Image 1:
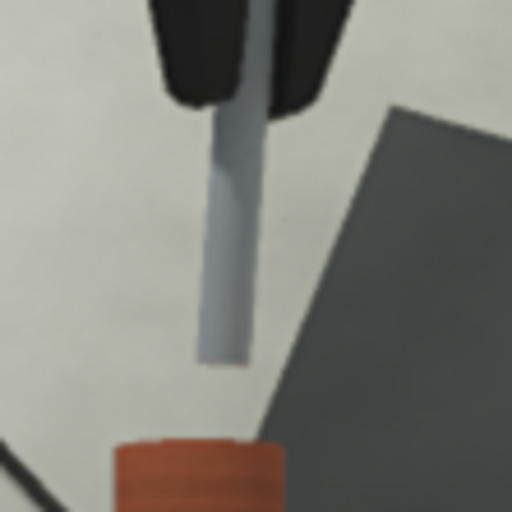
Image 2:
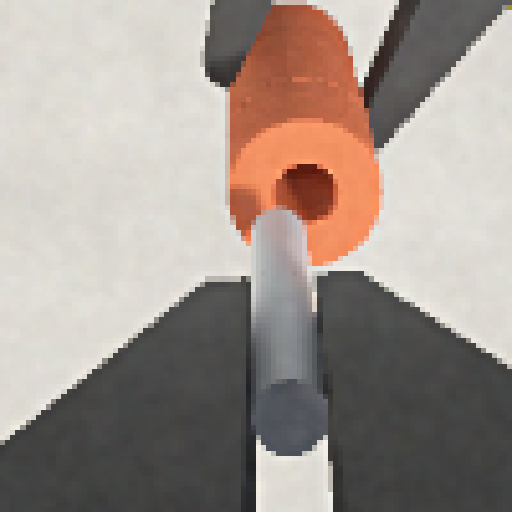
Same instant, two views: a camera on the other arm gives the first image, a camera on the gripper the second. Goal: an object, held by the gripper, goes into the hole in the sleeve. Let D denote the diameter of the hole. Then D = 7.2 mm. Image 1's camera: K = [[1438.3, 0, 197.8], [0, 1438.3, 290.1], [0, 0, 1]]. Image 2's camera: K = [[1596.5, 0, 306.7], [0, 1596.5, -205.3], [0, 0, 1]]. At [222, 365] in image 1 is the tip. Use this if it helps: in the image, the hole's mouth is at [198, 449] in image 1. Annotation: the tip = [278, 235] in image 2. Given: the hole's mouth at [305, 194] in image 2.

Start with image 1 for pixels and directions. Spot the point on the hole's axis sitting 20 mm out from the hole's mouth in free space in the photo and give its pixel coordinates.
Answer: [198, 264]
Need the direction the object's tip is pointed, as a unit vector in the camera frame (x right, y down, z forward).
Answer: [-0.07, 0.99, -0.12]
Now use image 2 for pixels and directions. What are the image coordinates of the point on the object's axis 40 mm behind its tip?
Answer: [287, 370]
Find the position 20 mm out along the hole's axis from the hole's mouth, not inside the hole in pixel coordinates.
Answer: [314, 271]
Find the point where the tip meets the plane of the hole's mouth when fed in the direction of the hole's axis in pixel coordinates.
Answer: [276, 201]
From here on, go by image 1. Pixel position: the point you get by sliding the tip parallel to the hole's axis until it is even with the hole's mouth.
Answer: [223, 452]
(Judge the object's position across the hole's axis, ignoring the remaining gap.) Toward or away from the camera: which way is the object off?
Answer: Away from the camera
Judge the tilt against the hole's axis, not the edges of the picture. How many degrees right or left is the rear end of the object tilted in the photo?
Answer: 4.2° right.
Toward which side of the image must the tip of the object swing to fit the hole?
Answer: Right
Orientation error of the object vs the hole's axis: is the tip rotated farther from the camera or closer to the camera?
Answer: farther
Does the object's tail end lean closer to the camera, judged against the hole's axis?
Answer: yes
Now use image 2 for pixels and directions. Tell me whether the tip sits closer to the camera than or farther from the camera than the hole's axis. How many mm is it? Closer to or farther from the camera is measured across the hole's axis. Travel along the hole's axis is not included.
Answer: farther, 0.5 mm
